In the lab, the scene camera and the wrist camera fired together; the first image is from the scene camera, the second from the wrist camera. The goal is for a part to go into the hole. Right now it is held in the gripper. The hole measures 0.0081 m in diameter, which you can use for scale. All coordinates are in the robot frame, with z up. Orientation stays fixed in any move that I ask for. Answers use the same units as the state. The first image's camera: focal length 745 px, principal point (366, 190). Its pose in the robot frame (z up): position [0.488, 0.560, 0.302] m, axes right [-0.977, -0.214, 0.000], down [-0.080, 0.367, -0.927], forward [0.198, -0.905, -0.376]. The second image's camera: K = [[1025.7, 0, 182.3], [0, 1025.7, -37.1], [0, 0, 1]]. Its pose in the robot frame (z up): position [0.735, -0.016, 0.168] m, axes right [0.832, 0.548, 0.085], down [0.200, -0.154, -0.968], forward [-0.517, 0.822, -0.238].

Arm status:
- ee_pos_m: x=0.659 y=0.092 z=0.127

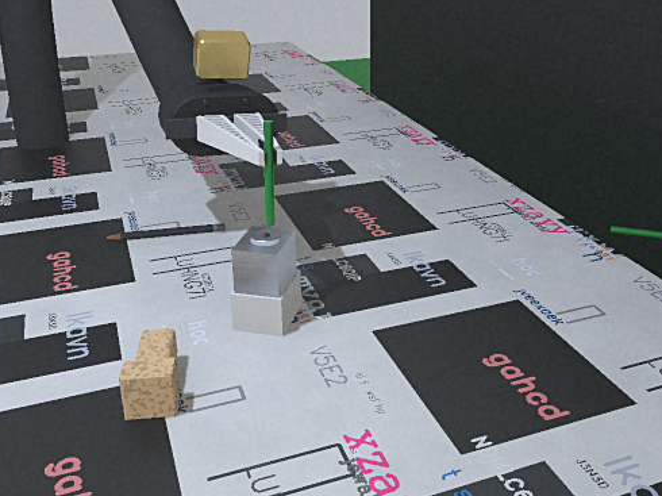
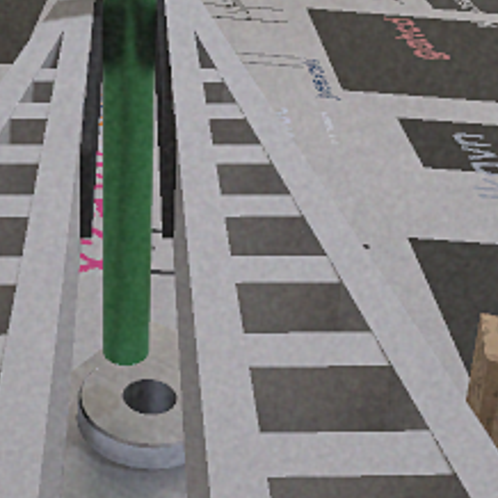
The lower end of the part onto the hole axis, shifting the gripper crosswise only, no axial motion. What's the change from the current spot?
x=0.003 y=0.002 z=0.000
